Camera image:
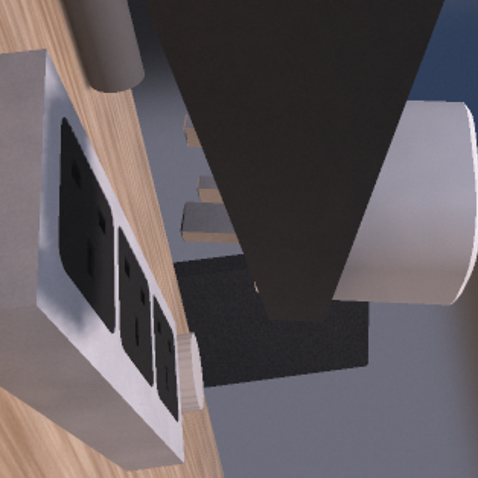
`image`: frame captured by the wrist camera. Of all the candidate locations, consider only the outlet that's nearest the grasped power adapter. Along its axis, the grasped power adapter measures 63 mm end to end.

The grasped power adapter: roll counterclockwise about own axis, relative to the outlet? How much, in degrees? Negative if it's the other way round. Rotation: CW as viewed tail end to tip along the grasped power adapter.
-2.7
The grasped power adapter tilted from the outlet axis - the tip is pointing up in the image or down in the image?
up
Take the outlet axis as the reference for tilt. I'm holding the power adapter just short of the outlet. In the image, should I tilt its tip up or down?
Down
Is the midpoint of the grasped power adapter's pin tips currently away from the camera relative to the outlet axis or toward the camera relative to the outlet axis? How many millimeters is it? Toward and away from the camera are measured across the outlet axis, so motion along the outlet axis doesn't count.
toward, 11.4 mm
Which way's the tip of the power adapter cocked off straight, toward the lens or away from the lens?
Away
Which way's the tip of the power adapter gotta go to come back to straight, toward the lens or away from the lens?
Toward
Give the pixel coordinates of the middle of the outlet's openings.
[90, 232]
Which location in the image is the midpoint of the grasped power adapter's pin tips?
[187, 194]
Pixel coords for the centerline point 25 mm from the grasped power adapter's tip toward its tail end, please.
[295, 198]
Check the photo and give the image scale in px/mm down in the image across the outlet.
4.0
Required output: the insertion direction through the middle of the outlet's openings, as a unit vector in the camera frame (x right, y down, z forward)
[-0.99, 0.13, -0.04]
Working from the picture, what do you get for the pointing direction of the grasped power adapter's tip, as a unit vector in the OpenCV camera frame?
[-1.00, -0.04, 0.03]
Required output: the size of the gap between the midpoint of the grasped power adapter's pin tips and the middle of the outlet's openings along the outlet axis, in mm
26.2 mm
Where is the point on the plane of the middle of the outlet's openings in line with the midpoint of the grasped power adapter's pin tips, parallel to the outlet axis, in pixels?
[74, 207]
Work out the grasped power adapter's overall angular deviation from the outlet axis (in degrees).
10.6°
